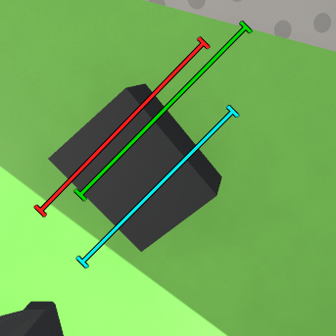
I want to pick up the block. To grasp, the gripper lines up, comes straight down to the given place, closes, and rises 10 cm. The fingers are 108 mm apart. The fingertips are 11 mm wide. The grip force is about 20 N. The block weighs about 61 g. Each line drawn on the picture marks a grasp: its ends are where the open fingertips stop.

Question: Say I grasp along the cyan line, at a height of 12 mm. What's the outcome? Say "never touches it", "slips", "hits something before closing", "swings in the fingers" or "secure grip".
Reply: secure grip
